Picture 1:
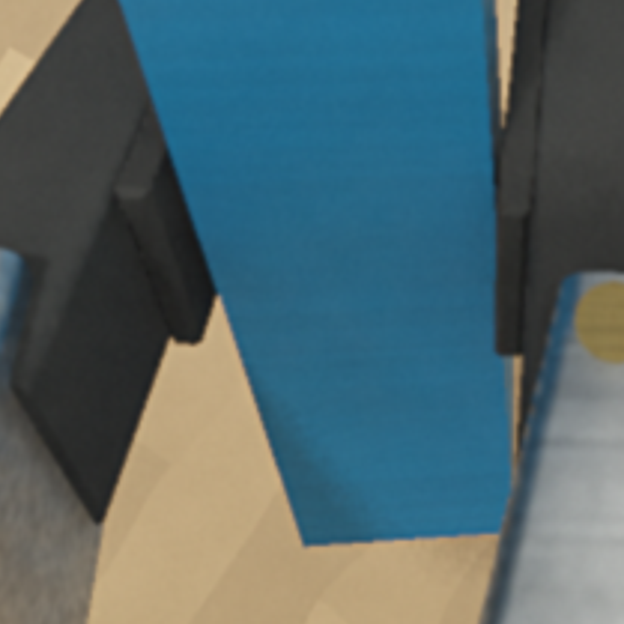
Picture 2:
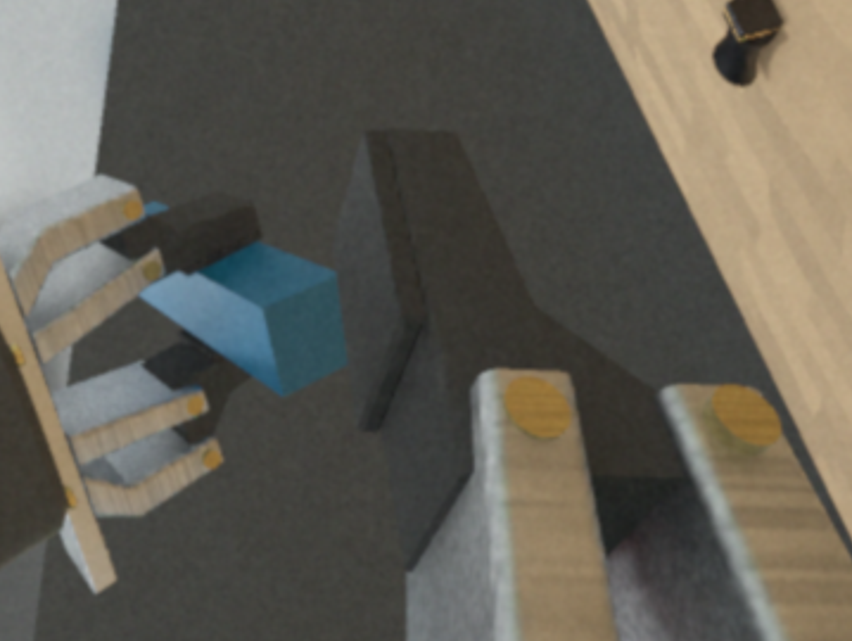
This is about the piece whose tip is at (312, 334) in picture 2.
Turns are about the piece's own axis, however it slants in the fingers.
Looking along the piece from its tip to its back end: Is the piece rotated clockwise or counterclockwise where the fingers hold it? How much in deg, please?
4° clockwise
